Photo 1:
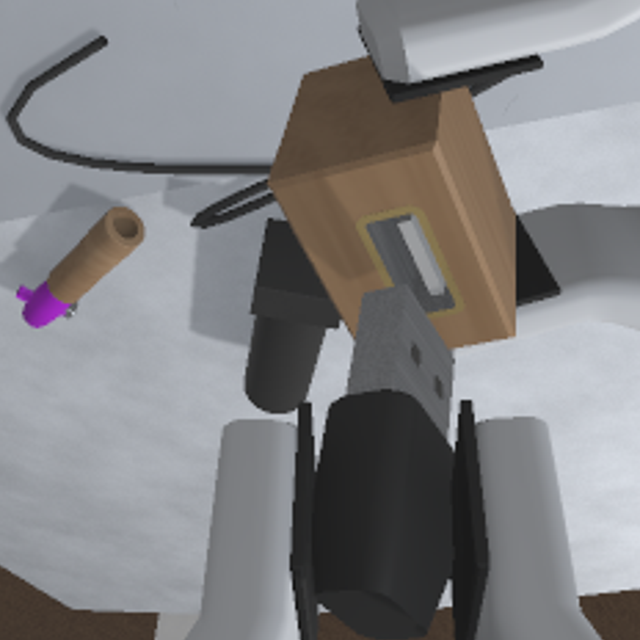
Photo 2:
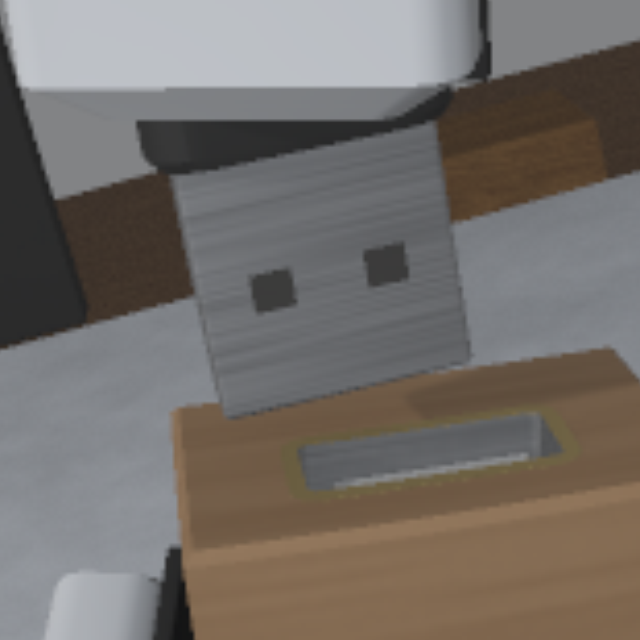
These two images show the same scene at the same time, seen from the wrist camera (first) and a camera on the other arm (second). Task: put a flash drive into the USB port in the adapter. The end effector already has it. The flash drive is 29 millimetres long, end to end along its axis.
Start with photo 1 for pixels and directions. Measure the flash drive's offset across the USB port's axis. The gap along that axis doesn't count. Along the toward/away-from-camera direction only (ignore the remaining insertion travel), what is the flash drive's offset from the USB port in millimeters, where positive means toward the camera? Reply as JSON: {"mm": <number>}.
{"mm": -3.9}
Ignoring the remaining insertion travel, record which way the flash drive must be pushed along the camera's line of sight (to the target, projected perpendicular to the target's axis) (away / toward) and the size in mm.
Toward, 3.9 mm
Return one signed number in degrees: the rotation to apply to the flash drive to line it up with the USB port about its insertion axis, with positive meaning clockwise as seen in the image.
3.2
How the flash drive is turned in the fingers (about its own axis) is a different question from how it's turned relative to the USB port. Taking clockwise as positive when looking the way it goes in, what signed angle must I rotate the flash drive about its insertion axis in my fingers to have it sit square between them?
25.3°
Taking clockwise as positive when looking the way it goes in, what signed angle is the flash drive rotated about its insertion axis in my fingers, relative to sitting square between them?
-25.3°
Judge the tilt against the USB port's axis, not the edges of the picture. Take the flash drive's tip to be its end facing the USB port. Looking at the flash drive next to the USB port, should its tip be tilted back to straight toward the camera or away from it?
Its tip should be tilted back away from the camera.
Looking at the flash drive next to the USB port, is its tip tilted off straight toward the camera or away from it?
Its tip is tilted off toward the camera.
